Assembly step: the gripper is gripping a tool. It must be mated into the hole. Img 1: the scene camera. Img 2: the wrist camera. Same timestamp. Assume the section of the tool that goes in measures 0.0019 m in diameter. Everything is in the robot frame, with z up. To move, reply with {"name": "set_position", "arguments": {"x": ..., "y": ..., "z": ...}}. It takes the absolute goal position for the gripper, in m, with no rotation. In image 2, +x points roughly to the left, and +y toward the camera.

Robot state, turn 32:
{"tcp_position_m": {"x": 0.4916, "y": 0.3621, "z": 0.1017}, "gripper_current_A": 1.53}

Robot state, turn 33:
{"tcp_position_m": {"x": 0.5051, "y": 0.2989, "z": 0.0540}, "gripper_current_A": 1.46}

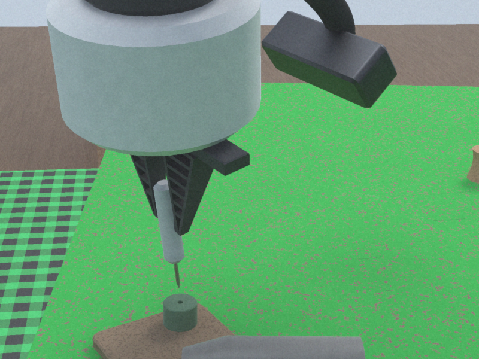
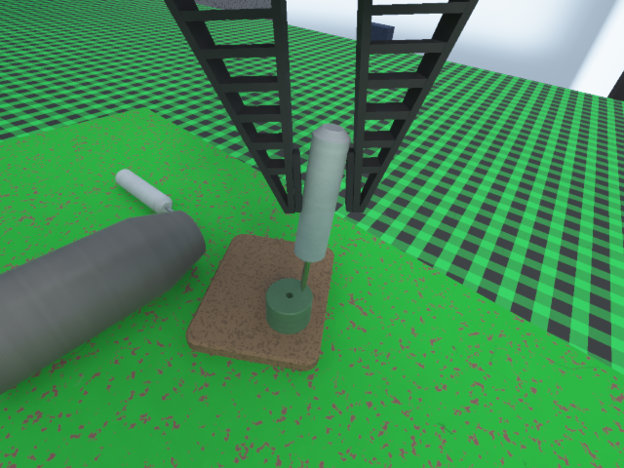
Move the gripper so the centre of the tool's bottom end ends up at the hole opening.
{"name": "set_position", "arguments": {"x": 0.5094, "y": 0.2971, "z": 0.0493}}
